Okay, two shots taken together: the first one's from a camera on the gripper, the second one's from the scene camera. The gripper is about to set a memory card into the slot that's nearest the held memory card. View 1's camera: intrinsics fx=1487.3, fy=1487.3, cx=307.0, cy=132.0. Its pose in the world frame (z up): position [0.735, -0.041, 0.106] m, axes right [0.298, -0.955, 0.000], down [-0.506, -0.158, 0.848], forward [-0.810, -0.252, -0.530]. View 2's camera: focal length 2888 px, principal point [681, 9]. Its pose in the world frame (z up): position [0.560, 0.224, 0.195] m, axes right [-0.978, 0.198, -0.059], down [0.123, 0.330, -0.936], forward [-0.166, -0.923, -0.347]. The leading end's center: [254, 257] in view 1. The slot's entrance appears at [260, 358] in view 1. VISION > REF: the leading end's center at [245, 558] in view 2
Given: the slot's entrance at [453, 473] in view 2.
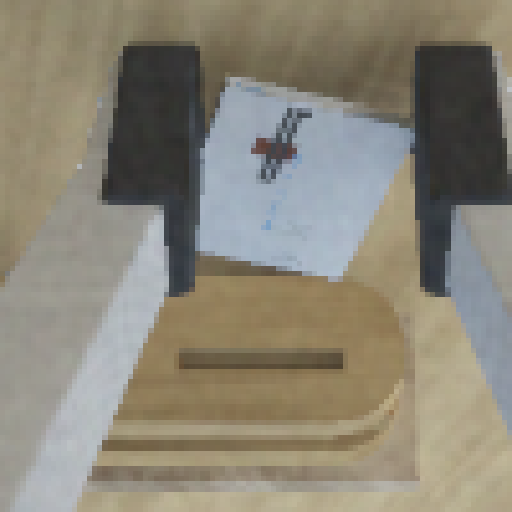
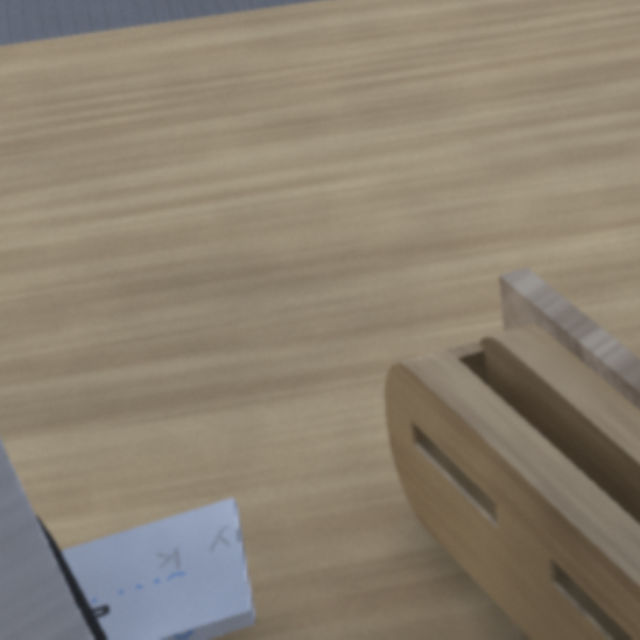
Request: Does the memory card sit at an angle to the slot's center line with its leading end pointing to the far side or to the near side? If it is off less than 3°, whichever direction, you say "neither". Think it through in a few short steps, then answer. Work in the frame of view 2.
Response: If it were straight, the memory card would be seen about 75° from end-on
It's seen about 95° from end-on
Its tail end leans 95 - 75 = 20° to the far side, so its leading end points to the near side
Answer: Near side
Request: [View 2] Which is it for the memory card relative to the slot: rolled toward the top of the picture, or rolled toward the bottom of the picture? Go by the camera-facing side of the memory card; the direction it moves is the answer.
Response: Down
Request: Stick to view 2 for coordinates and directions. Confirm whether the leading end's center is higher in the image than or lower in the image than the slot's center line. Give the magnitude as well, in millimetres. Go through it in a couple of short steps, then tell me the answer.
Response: Leading end at [245, 558], slot at [453, 473]
Gap along the axis ≈ 28.1 mm
Pushed straight in, it lands at [455, 492]
Its miss has a component of 18.6 px toward the bottom of the picture
Scale that way ≈ 8.05 px/mm
Offset = 18.6 / 8.05 = 2.3 mm
Answer: Lower, 2.3 mm
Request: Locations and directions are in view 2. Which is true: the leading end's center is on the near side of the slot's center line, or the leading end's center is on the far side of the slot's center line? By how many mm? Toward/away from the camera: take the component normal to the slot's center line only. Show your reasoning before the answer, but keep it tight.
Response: View 2: leading end at [245, 558], slot at [453, 473]
View 1: leading end at [254, 257], slot at [260, 358]
Let g be the gap along the axis, d the offset away from view 2's camera, and s the offset downward in view 2
s ≈ 2.3 mm
In view 2 it looks 26.9 mm out along the axis: 0.95 g + 0.32 d = 26.9
In view 1 it looks 0.0 mm across the axis (right is positive): 0.89 d - 0.45 s = 0.0
Solving: g = 27.9 mm, d = 1.2 mm
Answer: Far side, 1.2 mm
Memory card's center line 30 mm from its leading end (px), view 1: [319, 112]
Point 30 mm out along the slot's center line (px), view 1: [254, 268]
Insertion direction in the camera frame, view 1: [0.00, 0.53, 0.85]
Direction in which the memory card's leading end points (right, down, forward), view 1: [-0.29, 0.64, 0.71]
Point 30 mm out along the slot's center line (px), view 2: [227, 544]
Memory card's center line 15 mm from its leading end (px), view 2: [124, 596]
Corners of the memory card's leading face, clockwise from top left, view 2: [234, 497], [238, 510], [256, 623], [251, 609]
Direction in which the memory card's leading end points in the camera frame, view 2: [0.95, -0.28, 0.11]
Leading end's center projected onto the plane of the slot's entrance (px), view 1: [260, 342]
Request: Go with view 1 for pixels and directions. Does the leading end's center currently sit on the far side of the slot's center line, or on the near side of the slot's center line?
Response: Far side
